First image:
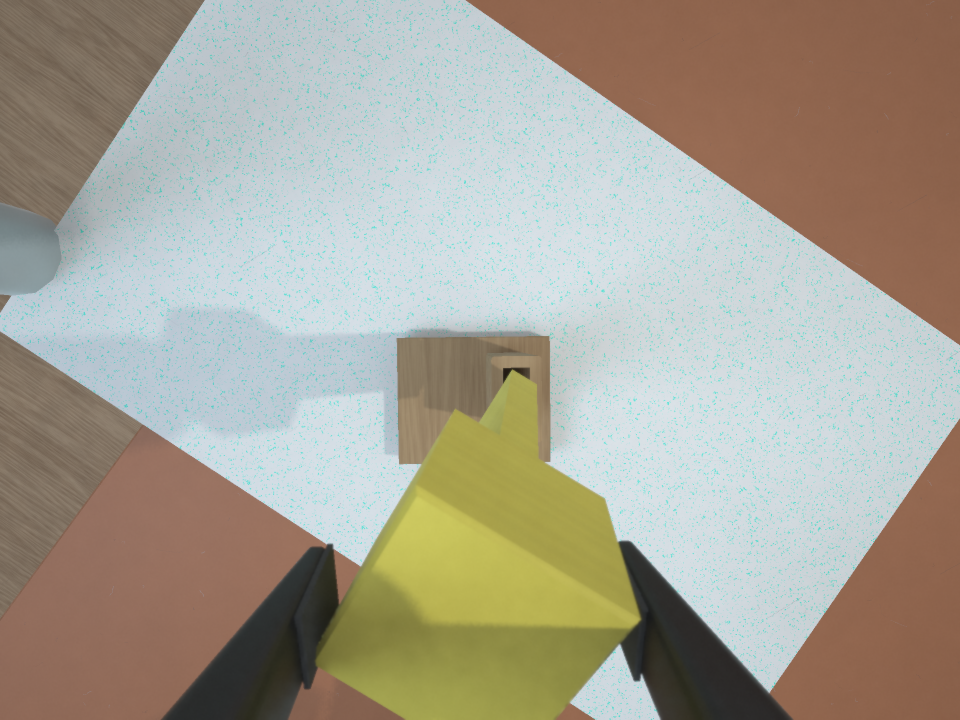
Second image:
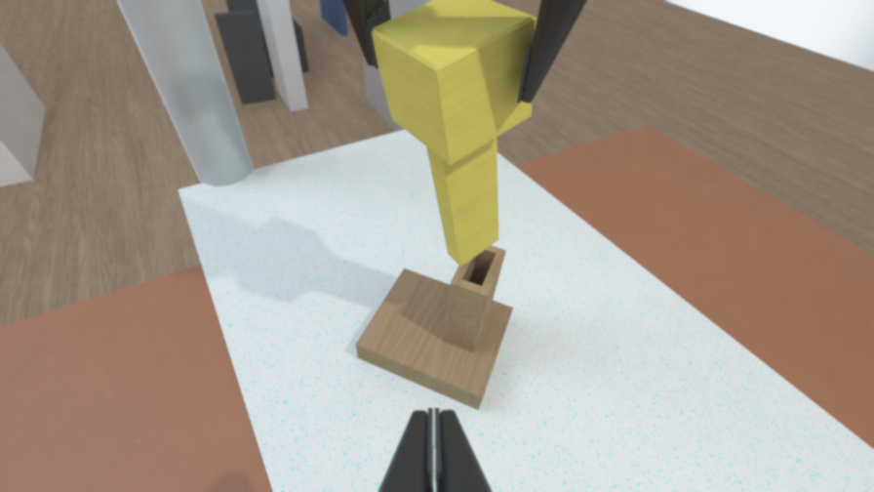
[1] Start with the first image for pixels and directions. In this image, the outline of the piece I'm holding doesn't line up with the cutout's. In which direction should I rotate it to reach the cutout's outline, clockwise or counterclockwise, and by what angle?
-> Counterclockwise, 31°.
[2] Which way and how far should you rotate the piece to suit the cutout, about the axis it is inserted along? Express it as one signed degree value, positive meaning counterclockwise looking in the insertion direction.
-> +31°
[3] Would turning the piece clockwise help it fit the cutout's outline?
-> No.
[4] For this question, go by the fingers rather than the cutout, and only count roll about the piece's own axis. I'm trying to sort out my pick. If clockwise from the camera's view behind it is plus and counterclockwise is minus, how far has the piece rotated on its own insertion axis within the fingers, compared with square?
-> 31°
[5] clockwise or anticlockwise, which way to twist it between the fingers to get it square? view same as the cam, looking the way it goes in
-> anticlockwise
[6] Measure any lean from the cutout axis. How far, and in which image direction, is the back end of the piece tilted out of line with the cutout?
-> 8° to the left
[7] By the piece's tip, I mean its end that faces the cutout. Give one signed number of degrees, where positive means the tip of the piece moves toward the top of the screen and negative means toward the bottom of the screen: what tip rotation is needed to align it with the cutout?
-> -10
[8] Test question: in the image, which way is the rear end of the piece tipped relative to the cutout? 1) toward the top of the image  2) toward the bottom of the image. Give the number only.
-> 2
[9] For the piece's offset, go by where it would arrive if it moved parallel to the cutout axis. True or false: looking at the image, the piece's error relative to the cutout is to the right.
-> False
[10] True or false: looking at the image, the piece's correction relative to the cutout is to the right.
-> True
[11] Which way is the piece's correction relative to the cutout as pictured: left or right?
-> Right
